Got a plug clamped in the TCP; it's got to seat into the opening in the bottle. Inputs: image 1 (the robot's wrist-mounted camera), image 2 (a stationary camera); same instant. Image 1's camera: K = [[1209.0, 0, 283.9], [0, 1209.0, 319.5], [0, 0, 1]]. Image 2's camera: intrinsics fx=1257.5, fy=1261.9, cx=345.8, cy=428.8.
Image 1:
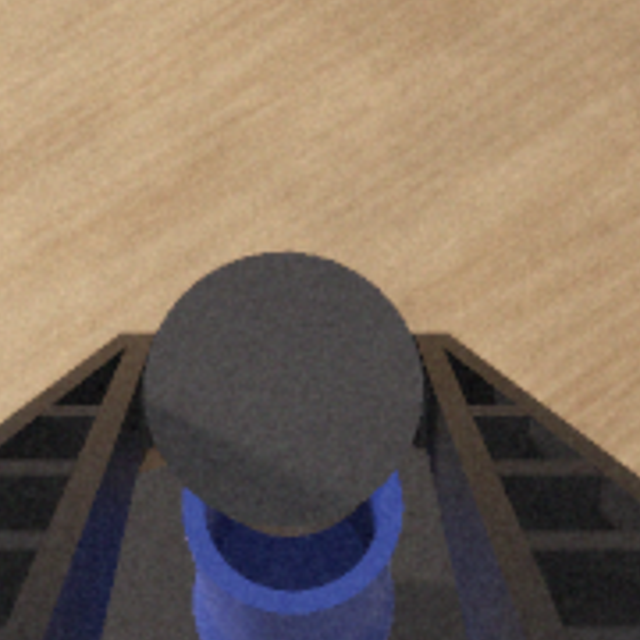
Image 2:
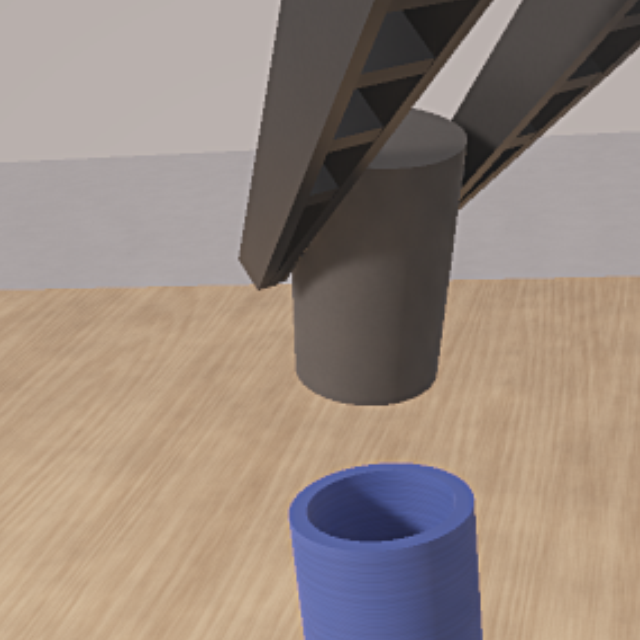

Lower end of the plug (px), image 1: (289, 443)
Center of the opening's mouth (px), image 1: (292, 502)
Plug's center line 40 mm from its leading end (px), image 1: (283, 390)
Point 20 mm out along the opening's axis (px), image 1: (292, 462)
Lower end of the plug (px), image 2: (366, 367)
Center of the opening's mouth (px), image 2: (381, 504)
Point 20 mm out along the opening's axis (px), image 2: (371, 406)
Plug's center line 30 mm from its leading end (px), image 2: (373, 211)
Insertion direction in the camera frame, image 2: [0.09, 0.91, 0.41]
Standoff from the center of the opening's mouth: 27.6 mm
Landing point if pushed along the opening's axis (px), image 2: (379, 504)
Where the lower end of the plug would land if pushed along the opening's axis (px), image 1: (290, 501)

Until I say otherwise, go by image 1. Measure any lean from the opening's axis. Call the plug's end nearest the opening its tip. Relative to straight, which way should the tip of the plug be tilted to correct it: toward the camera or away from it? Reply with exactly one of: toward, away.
toward

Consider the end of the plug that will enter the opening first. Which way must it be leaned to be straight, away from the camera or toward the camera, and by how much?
Toward the camera, 12°

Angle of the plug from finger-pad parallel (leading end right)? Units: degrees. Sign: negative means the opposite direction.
1
